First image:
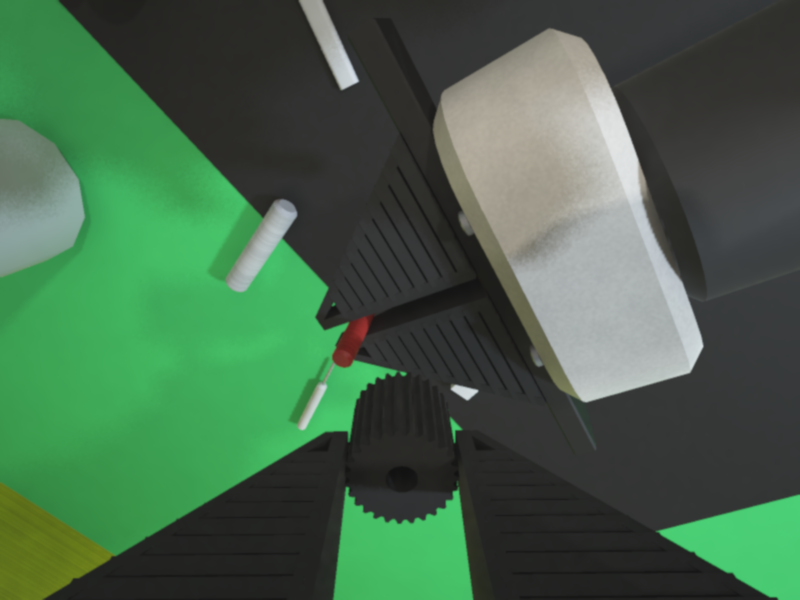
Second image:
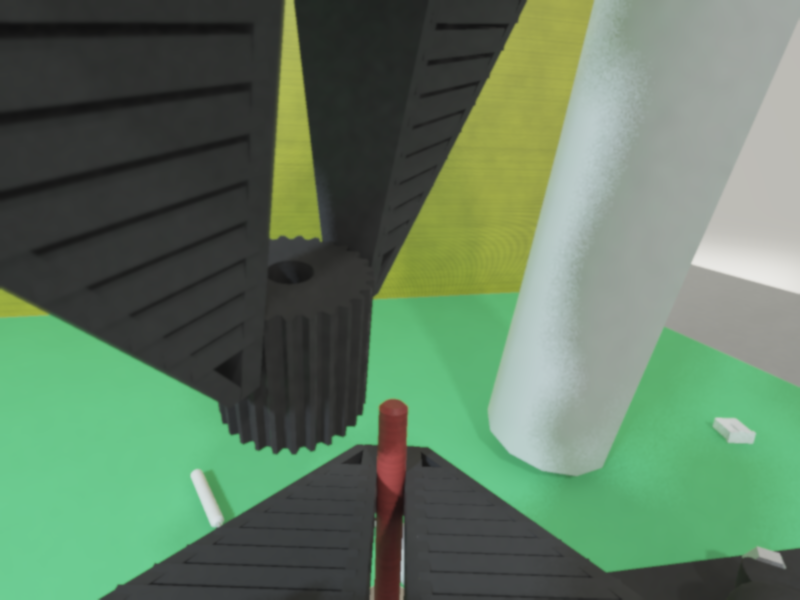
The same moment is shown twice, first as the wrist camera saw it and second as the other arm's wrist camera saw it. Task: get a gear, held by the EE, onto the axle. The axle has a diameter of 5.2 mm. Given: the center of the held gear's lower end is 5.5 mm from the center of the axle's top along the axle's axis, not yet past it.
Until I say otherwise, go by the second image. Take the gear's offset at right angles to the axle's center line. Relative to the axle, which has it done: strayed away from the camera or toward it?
toward

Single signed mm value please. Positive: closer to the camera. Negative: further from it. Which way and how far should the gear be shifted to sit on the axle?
-7.5

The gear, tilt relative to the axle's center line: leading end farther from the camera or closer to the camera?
Farther

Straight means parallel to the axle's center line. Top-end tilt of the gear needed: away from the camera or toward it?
The top end needs tilting 16° away from the camera.

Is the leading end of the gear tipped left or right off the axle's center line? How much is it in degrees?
2° left

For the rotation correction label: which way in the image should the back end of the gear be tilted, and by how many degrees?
Left, 2°

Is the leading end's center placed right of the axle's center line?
No

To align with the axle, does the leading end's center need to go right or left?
Right
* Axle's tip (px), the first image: [341, 361]
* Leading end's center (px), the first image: [401, 413]
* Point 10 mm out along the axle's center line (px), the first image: [327, 389]
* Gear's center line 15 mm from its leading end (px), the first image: [401, 456]
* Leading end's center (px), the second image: [294, 397]
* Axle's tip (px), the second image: [393, 403]
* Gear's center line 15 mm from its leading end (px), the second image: [291, 315]
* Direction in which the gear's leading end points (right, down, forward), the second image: [-0.09, 0.84, 0.53]
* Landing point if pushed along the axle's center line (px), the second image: [295, 429]
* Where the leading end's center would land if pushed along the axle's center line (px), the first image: [405, 396]

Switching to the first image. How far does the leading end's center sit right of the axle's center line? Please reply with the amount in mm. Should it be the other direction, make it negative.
17.2
